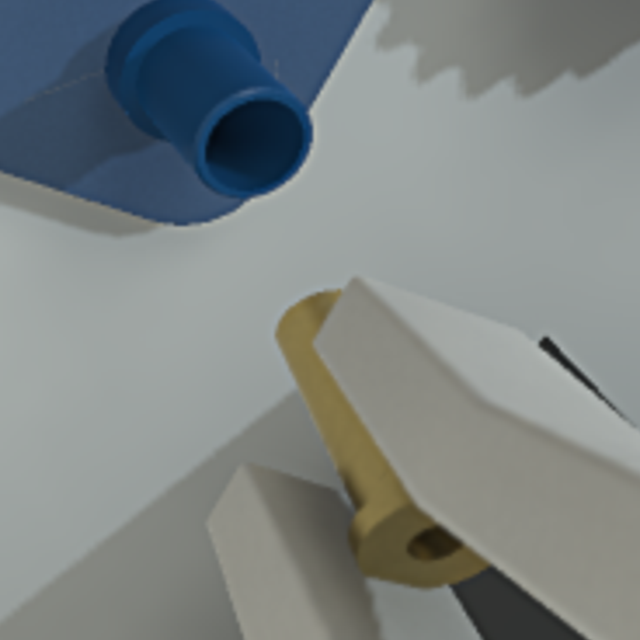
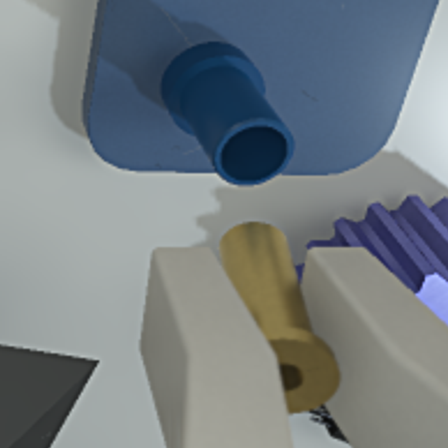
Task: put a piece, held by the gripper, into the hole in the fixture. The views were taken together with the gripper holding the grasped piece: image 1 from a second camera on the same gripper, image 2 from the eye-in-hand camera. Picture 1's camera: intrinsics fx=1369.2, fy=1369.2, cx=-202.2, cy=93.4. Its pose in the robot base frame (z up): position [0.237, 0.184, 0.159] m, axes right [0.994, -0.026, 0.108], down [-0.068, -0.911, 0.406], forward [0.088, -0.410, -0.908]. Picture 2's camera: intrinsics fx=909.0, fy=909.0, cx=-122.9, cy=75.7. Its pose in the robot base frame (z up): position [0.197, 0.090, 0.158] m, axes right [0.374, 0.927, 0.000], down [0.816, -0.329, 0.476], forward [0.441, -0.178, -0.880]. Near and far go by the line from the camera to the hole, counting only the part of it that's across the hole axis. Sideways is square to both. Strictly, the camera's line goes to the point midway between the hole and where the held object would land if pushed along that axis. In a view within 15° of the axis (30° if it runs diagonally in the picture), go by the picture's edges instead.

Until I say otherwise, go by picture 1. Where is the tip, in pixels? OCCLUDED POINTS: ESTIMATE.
(325, 325)
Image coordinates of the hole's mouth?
(254, 145)
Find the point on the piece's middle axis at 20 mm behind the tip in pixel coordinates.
(412, 496)
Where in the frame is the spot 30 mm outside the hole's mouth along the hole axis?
(392, 294)
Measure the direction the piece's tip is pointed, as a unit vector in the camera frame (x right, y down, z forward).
[-0.06, -0.58, 0.81]
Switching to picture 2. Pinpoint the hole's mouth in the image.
(253, 154)
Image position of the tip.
(253, 248)
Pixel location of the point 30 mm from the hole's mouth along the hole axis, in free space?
(332, 273)
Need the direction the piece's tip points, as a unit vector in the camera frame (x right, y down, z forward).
[0.20, -0.49, 0.85]
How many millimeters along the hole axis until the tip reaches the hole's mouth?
22.7 mm
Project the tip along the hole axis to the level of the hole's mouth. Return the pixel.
(204, 161)
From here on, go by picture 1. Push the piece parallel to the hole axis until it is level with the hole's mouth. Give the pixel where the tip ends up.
(231, 211)
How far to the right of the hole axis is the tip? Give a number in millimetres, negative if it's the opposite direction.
-6.5
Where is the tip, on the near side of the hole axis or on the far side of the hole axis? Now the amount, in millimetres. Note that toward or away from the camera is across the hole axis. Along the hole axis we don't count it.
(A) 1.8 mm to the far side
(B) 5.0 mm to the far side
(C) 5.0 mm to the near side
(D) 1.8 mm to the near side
B
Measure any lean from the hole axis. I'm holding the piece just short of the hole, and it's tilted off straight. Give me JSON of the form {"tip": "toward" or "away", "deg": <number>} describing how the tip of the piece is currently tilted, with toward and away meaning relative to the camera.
{"tip": "toward", "deg": 7}
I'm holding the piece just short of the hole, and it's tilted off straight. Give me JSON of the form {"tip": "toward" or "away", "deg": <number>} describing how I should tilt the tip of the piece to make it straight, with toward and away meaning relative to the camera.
{"tip": "away", "deg": 7}
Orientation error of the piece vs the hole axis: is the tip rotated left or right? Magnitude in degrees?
Right, 10 deg
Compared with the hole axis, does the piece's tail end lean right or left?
Left
